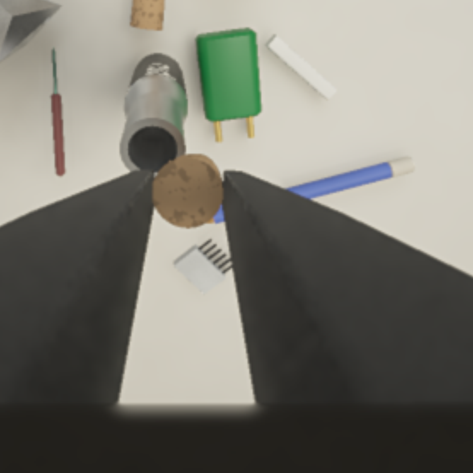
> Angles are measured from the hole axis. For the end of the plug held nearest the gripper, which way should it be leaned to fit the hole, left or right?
right
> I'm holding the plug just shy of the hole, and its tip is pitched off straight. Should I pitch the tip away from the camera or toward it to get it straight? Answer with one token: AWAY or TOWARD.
TOWARD
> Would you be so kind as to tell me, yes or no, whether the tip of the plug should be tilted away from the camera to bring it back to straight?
No
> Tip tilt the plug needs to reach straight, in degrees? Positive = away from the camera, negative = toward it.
-16°
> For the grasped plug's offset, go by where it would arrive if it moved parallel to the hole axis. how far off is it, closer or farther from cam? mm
farther, 4.1 mm
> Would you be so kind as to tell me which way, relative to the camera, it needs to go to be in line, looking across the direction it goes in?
Toward the camera
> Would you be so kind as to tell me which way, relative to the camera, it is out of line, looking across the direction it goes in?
Away from the camera
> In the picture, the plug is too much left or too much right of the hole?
Too much right
